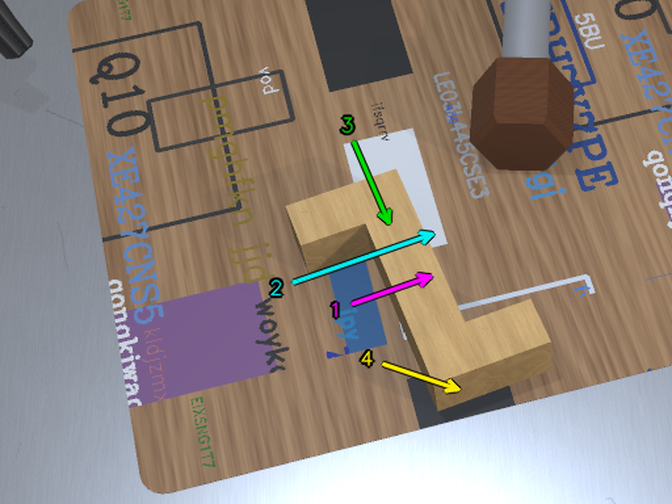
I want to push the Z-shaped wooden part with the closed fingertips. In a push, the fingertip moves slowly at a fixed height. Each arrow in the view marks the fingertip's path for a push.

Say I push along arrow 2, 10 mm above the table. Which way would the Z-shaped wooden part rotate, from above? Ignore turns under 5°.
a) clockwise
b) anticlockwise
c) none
a
